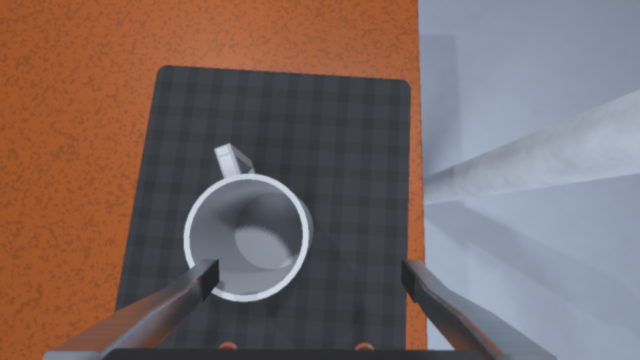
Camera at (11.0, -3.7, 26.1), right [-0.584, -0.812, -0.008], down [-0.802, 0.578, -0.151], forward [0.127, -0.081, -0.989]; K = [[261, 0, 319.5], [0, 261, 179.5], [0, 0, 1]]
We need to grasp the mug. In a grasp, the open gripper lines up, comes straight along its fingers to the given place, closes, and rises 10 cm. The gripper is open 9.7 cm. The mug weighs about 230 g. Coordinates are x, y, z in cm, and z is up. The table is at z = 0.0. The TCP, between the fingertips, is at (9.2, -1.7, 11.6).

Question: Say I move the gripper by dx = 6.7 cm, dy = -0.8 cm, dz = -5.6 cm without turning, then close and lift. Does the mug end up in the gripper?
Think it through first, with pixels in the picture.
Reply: Open fingertips: (210, 178) and (334, 178)
Their height above the table: 6.0 cm
Way in: clear.
The fingers overlap it by 3.4 cm from their tips.
Width at the pads: 3.9 cm
Once gripped, the pads press on it head-on.
Weight: about 230 g
Center of mass: (261, 224)
The pads can hold that.
Answer: Yes

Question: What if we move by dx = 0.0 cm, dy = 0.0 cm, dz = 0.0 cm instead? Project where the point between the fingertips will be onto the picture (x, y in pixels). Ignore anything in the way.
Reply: (310, 270)

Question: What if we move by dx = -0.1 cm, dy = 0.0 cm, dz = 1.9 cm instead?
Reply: (308, 279)

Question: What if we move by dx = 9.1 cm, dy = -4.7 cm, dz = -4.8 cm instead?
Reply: (294, 121)

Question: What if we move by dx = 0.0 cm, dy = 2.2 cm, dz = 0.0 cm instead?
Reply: (276, 295)
